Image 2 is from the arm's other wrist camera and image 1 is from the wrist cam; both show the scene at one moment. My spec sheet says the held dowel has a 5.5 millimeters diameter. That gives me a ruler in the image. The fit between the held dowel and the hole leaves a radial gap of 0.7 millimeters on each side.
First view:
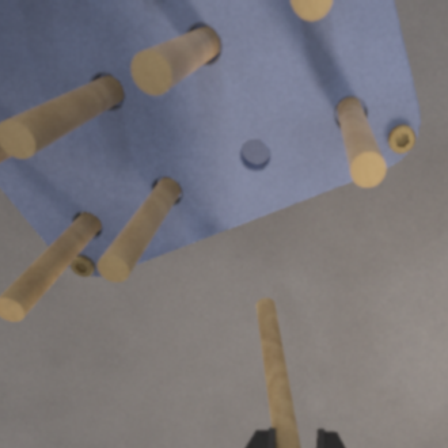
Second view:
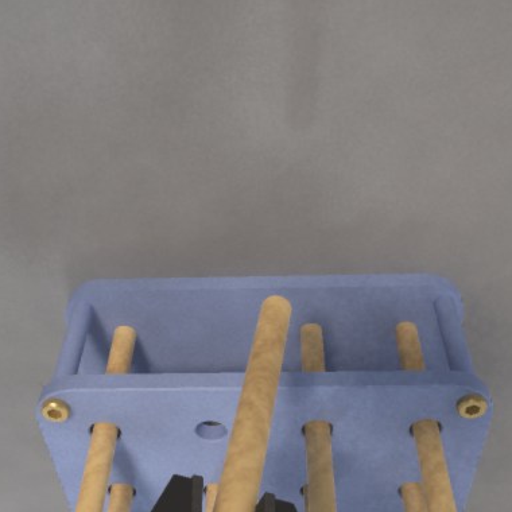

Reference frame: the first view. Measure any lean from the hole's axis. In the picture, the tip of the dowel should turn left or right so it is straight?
right
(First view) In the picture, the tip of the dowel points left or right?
left
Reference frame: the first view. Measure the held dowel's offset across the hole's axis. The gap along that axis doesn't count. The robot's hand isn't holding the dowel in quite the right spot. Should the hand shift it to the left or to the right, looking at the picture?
It should shift it to the left.
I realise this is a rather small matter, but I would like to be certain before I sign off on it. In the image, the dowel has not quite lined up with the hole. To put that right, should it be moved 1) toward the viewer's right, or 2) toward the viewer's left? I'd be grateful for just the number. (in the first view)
2
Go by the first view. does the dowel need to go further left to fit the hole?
yes
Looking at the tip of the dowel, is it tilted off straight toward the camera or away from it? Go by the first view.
Toward
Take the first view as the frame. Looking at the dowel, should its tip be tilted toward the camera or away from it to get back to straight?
away
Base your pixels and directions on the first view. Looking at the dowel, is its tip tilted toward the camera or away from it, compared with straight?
toward
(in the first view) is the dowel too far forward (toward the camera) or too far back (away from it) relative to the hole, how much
too far back, 40 mm
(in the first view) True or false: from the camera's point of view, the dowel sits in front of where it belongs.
False
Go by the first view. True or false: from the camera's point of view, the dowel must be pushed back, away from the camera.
False
